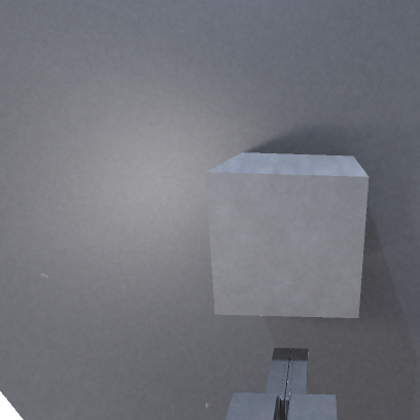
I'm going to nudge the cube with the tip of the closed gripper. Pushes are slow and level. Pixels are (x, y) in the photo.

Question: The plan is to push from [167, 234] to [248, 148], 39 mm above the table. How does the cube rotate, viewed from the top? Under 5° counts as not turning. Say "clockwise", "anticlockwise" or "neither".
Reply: clockwise
